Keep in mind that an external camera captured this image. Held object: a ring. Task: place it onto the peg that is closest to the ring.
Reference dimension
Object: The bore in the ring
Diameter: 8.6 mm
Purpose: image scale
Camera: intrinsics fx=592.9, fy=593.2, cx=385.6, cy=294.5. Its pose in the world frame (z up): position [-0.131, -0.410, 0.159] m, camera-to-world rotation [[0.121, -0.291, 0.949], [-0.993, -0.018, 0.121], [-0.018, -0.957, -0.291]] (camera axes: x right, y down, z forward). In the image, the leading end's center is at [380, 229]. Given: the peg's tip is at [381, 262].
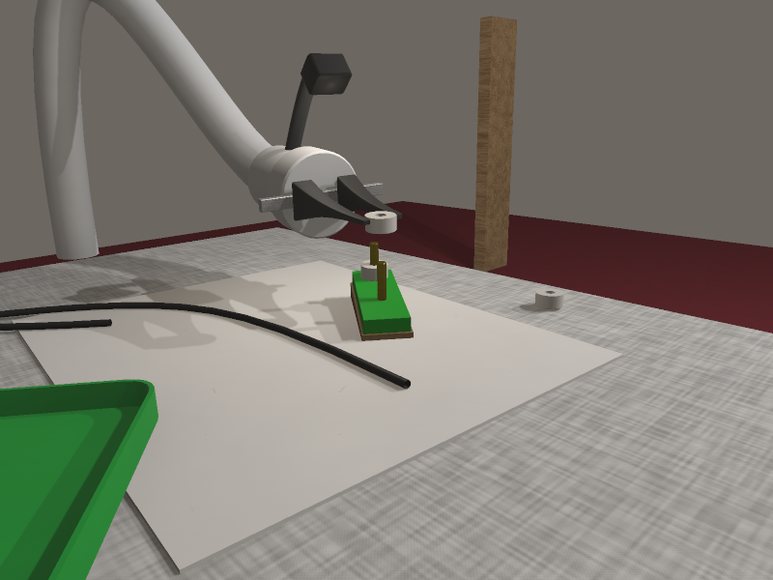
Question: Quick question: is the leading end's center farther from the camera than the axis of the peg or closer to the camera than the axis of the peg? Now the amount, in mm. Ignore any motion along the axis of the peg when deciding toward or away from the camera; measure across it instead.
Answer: Hard to tell from this view: somewhere between 3.0 mm closer and 7.0 mm farther. A closer look or another angle would help.
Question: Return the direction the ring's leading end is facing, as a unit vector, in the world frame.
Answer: [0.08, 0.02, -1.00]
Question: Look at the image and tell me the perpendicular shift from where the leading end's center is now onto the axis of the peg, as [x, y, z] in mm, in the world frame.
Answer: [-0.4, -0.4, 0.0]
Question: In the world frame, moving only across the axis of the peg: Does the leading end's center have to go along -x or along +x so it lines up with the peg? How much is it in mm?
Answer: Can't tell exactly from this view: somewhere between 5.0 mm -x and 5.0 mm +x. A closer look or another angle would help.
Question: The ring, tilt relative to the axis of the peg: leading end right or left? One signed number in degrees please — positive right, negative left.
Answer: 0
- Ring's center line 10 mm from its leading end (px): [380, 217]
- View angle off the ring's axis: 75 degrees
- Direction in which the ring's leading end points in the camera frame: [0.01, 0.93, 0.37]
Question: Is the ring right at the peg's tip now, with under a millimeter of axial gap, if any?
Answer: No
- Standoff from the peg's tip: 25.5 mm
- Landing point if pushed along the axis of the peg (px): [381, 262]
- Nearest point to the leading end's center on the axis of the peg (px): [381, 230]
